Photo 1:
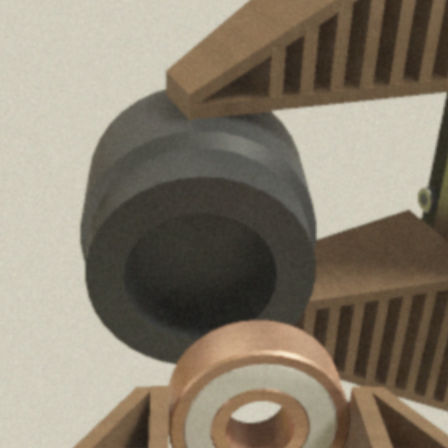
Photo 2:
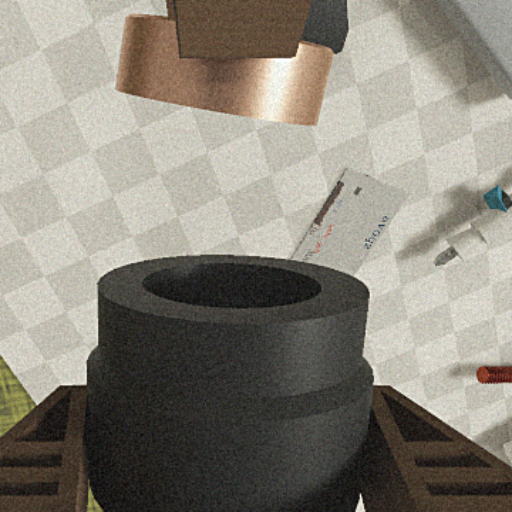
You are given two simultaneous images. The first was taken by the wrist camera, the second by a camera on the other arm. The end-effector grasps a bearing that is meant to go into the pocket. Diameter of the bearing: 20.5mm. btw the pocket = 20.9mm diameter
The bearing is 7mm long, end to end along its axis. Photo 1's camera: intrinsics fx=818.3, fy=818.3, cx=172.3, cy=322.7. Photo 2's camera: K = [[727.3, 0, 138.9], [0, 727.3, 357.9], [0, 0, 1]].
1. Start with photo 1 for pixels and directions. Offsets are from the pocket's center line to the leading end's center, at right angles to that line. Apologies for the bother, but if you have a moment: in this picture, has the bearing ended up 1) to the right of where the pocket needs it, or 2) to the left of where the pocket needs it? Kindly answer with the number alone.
1
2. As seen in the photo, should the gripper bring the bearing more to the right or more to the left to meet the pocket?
It should bring it more to the left.
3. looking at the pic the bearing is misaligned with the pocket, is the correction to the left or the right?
to the left
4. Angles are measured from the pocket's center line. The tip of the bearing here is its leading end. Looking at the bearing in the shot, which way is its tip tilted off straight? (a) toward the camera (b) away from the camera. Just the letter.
b
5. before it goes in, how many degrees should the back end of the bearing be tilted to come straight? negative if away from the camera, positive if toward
-9°
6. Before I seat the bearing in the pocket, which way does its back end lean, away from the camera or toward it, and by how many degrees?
Toward the camera, by 9 degrees.
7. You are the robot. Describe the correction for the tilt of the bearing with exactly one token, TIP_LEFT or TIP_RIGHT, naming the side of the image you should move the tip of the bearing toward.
TIP_RIGHT
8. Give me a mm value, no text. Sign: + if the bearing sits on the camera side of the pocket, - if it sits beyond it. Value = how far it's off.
-4
